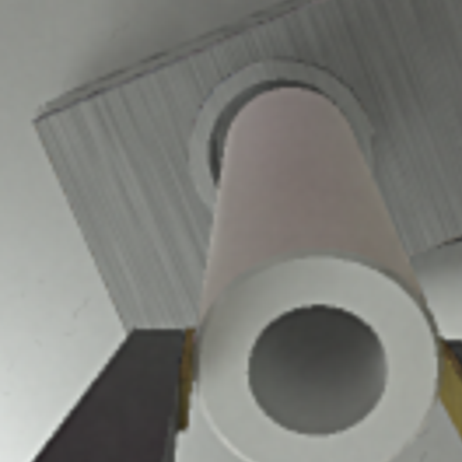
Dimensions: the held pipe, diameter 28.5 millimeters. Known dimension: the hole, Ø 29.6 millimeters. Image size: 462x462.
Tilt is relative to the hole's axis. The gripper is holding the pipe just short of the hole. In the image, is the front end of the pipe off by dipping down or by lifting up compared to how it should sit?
up
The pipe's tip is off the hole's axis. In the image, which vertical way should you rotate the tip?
Down
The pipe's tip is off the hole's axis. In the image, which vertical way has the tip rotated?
Up
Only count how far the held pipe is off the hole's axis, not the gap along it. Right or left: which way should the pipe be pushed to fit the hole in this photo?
It should be pushed to the left.
